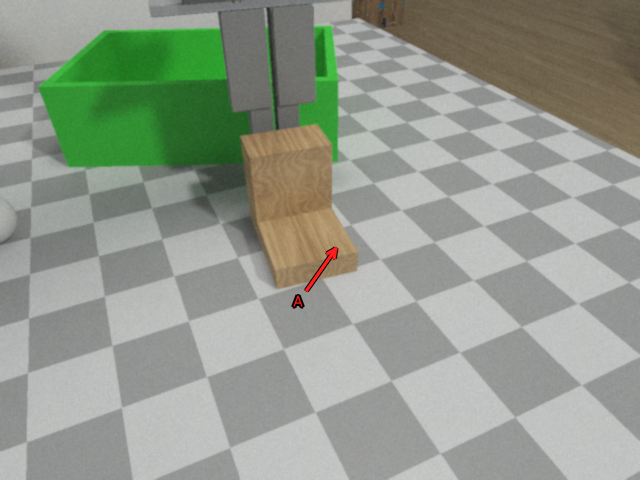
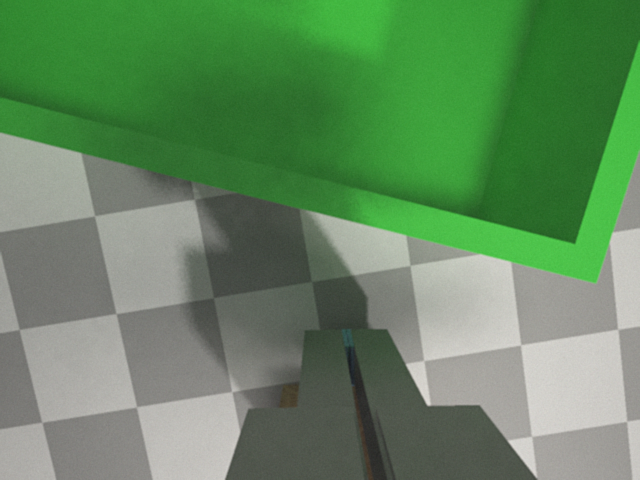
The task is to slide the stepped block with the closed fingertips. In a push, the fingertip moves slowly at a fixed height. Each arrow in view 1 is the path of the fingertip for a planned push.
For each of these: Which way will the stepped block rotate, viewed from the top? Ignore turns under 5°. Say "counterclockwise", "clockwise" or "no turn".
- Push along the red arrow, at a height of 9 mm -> counterclockwise
